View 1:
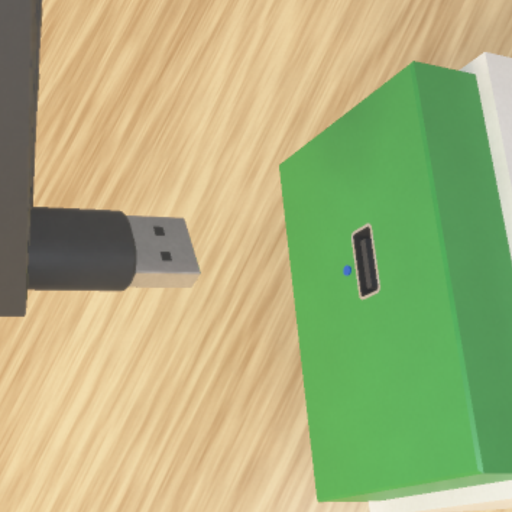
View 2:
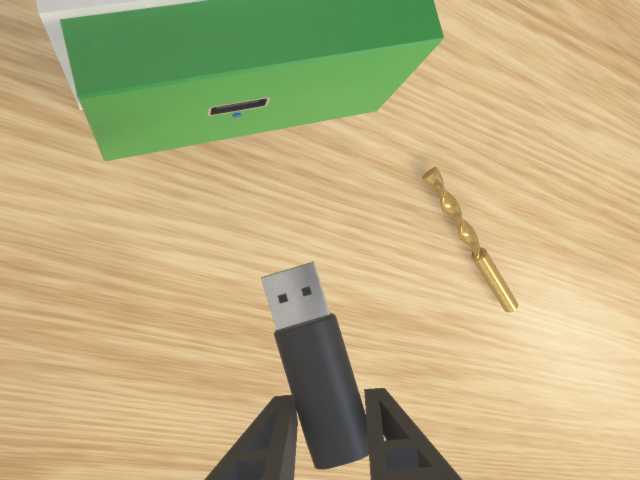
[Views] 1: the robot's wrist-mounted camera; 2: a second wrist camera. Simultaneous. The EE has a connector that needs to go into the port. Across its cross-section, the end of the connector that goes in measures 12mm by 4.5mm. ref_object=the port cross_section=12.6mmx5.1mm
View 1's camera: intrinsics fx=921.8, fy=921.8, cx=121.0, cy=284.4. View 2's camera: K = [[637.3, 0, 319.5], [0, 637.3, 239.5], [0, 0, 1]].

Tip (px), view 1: [188, 252]
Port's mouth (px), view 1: [365, 261]
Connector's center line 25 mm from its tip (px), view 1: [48, 248]
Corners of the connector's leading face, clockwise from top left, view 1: [185, 216], [202, 273], [192, 288], [175, 232]
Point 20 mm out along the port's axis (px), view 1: [274, 251]
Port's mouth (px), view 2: [238, 106]
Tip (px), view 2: [287, 269]
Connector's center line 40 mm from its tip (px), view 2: [341, 447]
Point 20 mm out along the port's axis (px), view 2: [260, 193]
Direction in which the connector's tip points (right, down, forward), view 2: [-0.29, -0.96, 0.03]
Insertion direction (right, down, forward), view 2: [-0.25, -0.97, 0.08]
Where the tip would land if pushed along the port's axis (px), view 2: [246, 105]
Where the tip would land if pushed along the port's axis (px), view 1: [366, 270]

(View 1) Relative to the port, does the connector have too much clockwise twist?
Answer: No.

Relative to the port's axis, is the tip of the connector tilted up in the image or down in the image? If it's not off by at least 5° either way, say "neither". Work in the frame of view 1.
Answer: neither

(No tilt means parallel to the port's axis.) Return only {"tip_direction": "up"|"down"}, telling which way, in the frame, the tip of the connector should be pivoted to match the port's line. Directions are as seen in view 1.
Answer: {"tip_direction": "down"}

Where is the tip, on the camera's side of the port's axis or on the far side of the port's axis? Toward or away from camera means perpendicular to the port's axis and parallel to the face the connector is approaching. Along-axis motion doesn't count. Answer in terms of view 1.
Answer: Camera's side

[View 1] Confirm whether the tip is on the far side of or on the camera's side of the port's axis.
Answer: Camera's side
